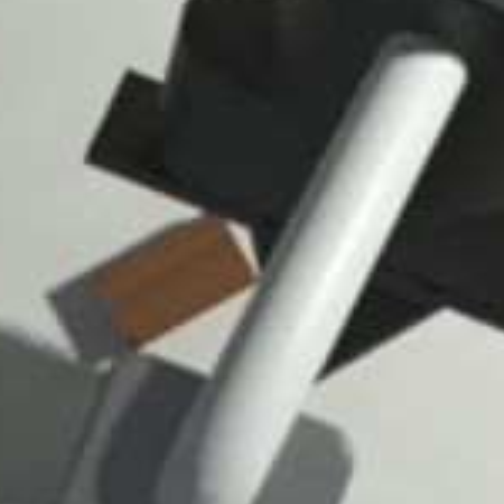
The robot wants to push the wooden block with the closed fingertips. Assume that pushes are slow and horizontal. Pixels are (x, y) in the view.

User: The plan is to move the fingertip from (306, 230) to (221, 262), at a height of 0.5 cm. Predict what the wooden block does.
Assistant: It slides along with almost no turn.
